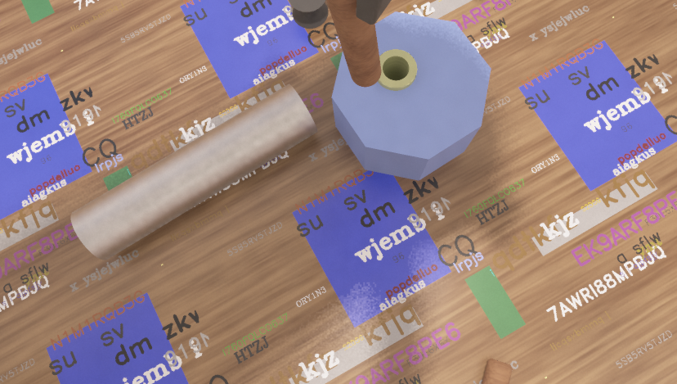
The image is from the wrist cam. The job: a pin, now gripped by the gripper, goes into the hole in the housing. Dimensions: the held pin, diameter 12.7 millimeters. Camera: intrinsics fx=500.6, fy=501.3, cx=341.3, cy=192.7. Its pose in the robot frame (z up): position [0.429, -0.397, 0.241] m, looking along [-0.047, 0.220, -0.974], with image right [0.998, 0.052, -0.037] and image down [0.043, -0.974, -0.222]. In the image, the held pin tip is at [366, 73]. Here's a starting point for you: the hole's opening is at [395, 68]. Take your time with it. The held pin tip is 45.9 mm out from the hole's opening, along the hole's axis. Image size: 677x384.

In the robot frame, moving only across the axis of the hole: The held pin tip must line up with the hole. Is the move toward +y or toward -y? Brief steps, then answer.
Move to the right ≈ 13.3 mm, along [1.00, -0.05, 0.00]
Move away from the viewer ≈ 26.6 mm, along [0.05, 1.00, 0.00]
y: 13.3 × -0.05 + 26.6 × 1.0 = 25.9 mm
Answer: +y
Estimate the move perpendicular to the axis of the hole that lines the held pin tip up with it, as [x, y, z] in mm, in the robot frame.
[14.7, 25.9, 0.0]
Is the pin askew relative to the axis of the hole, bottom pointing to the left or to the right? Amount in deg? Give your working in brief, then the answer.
Bottom at [366, 73]
50 mm back along its center line: [353, 18]
If it were straight, that would be at [367, 0]
The difference has a component of 12.4 px to the left
At about 3.17 px/mm, that's 12.4 / 3.17 = 3.9 mm
Its back end leans asin(3.9 / 50) = 4° that way, so its bottom points to the right
Answer: Right, 4 degrees
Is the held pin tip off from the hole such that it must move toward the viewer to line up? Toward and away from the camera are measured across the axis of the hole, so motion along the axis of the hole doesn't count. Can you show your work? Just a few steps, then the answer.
Bottom at [366, 73], hole at [395, 68]
Gap along the axis ≈ 45.9 mm
Pushed straight in, it lands at [365, 114]
Its miss has a component of 49.0 px toward the viewer
Scale that way ≈ 1.84 px/mm
Offset = 49.0 / 1.84 = 26.6 mm
Answer: No
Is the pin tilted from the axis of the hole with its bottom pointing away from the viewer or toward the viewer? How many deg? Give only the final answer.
Away, 7 degrees
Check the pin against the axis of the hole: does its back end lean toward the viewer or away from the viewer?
Toward
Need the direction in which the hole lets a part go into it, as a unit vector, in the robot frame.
[0.00, 0.00, -1.00]
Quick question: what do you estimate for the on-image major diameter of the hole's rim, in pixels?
27 px
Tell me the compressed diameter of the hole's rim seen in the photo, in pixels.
24 px
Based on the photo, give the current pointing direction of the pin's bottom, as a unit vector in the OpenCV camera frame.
[0.13, 0.11, 0.99]
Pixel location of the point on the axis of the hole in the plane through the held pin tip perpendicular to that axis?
[403, 17]
